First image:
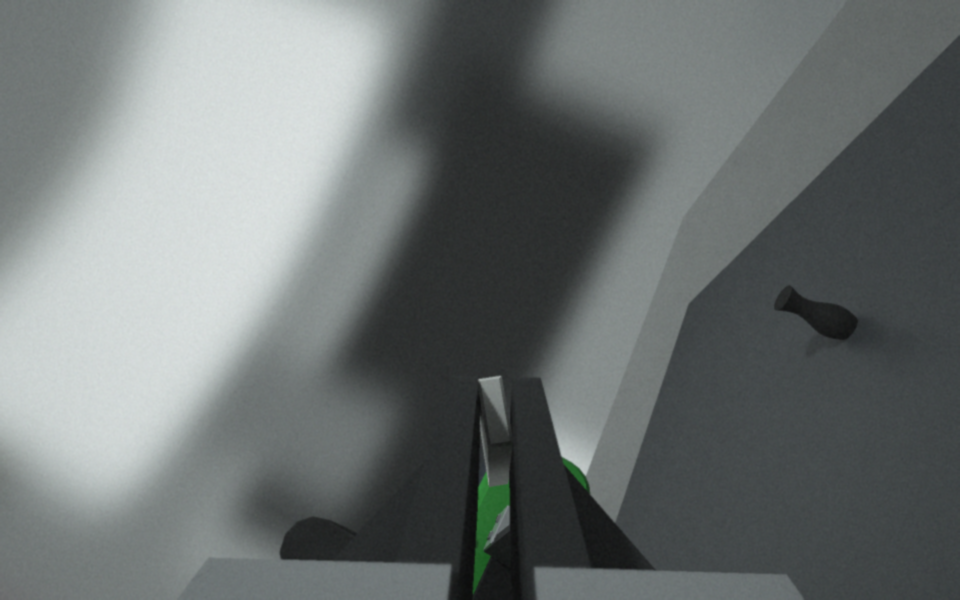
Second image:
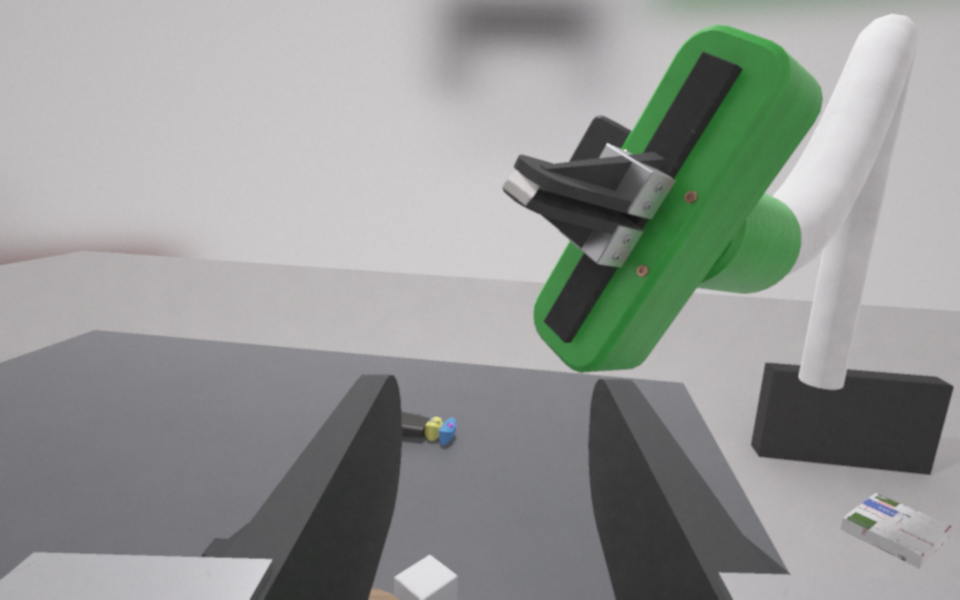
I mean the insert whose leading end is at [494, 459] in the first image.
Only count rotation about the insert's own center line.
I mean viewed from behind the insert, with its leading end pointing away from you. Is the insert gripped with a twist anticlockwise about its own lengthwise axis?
yes
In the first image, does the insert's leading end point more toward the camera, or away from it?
away
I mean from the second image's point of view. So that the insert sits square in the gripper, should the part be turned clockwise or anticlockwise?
anticlockwise
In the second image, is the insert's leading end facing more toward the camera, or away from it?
toward
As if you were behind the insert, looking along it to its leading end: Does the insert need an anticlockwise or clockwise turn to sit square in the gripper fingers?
clockwise
